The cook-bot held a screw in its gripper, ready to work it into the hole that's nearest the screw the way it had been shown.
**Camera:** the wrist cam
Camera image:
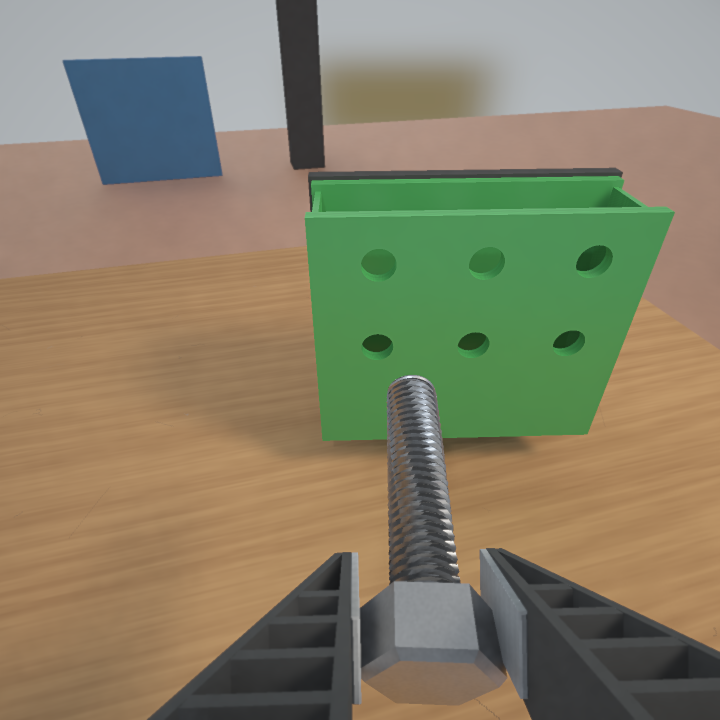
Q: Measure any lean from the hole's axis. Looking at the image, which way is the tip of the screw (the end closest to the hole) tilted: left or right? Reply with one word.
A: right
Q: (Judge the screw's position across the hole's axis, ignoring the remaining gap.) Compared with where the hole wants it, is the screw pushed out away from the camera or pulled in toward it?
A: Pushed out
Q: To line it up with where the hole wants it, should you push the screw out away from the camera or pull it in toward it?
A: Pull in
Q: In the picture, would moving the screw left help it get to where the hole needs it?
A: Yes
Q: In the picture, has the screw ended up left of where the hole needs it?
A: No
